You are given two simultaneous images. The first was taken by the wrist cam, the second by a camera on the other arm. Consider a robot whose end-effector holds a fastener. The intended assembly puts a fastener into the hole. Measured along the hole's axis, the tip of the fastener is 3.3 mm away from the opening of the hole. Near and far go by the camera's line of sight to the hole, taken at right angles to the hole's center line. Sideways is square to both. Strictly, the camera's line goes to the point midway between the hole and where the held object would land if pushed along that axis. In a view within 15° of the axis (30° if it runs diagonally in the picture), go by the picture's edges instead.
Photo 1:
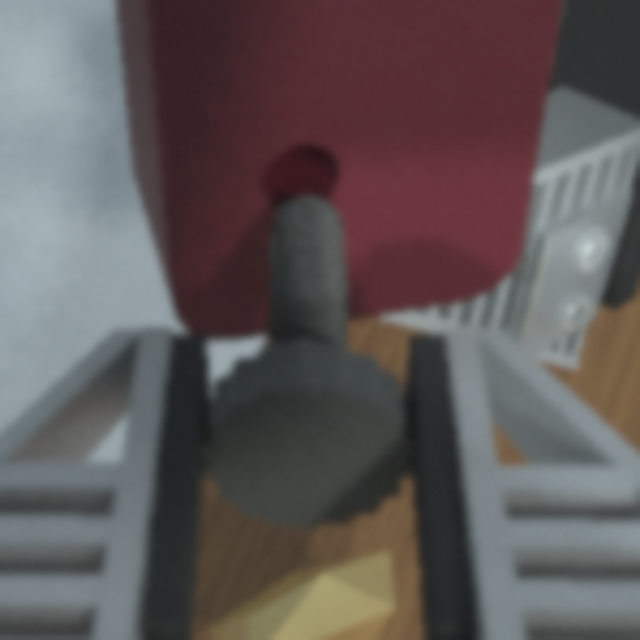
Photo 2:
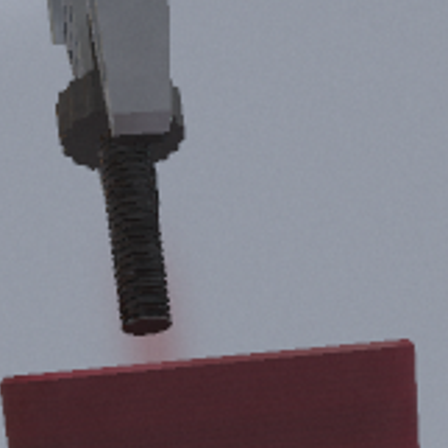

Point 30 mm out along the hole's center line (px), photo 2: (132, 12)
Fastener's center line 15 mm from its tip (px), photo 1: (307, 377)
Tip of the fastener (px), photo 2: (147, 327)
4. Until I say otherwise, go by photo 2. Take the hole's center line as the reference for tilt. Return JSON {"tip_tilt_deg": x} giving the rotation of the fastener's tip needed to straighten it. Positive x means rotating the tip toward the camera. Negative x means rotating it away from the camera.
{"tip_tilt_deg": -15}
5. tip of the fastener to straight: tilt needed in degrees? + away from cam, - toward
+15°
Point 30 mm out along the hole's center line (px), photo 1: (444, 494)
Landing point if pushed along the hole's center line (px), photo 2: (150, 363)
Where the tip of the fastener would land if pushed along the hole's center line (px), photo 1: (295, 198)
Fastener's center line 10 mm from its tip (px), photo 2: (133, 224)
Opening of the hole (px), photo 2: (167, 361)
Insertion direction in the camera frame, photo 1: [-0.23, -0.67, 0.70]
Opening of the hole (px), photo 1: (301, 179)
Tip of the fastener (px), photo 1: (307, 225)
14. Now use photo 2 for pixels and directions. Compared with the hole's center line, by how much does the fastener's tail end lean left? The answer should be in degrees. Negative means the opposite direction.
+1
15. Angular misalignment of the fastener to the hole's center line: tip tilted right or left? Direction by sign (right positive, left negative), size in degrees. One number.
+1
